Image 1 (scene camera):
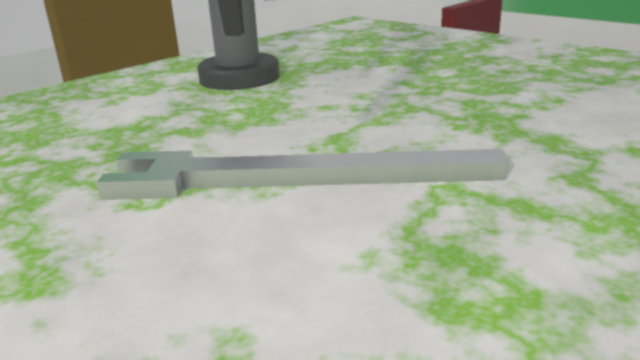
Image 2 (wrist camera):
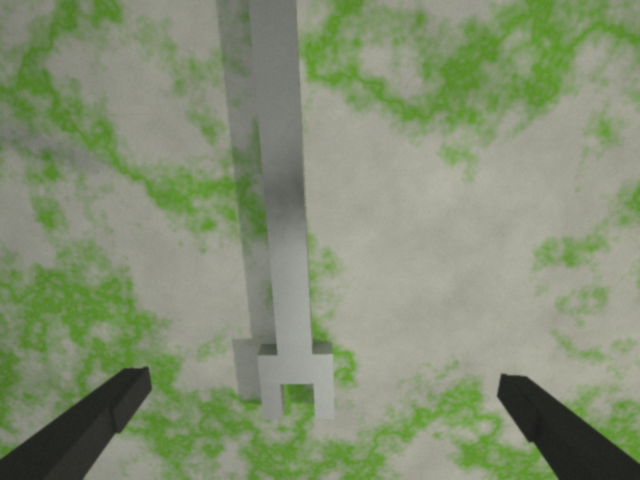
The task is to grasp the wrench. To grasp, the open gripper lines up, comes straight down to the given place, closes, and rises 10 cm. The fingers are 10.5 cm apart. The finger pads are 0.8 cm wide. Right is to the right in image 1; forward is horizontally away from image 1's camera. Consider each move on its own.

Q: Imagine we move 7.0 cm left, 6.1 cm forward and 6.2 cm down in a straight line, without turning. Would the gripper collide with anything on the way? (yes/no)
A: no

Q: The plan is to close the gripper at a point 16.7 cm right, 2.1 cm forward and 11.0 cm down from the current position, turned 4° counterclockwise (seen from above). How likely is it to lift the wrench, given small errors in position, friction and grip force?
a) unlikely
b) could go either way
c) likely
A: a

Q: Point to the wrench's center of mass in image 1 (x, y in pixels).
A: (287, 170)

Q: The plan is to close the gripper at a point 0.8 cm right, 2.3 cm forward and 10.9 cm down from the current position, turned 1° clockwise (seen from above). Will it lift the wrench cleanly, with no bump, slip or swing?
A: Yes

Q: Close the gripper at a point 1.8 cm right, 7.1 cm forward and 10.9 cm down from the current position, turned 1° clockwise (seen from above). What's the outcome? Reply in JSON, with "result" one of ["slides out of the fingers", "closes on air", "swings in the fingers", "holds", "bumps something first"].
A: {"result": "bumps something first"}

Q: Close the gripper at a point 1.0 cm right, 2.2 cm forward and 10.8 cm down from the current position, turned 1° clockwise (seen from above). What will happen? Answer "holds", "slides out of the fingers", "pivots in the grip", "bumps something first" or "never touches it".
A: holds
